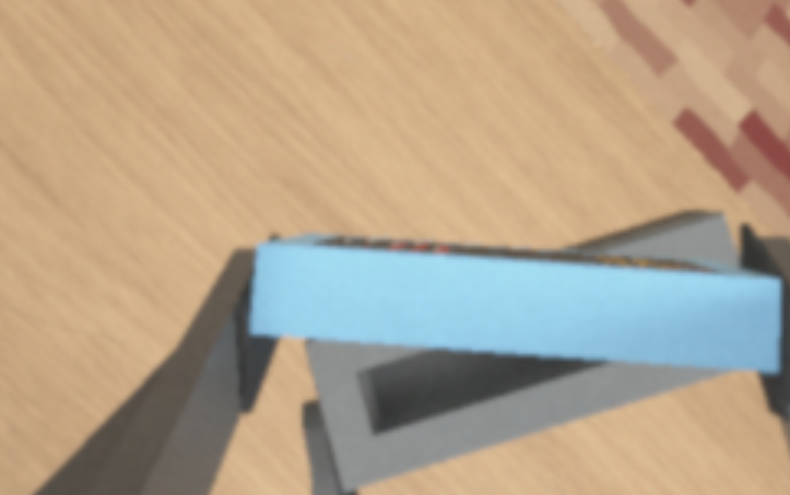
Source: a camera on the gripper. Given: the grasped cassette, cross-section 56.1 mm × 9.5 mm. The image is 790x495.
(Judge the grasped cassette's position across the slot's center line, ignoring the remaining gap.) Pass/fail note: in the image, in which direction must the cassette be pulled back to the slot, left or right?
Right
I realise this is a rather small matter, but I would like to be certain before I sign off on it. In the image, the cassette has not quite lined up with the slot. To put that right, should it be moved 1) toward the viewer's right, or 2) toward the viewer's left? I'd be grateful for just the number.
1
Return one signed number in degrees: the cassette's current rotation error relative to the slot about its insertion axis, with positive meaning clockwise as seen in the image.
21
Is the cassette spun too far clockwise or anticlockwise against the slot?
clockwise
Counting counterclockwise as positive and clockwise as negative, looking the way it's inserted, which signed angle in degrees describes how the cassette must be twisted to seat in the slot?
21°
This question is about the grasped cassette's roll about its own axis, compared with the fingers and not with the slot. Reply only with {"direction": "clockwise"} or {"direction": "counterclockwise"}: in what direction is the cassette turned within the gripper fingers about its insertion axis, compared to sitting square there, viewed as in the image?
{"direction": "clockwise"}
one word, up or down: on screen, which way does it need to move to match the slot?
down
